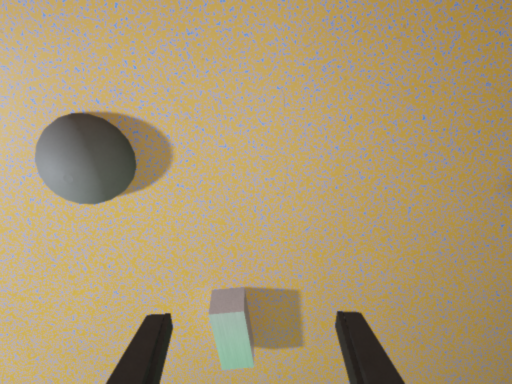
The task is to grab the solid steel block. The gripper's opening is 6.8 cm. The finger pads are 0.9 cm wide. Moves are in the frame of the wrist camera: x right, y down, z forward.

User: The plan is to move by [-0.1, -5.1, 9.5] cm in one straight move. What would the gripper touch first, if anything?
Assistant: The table
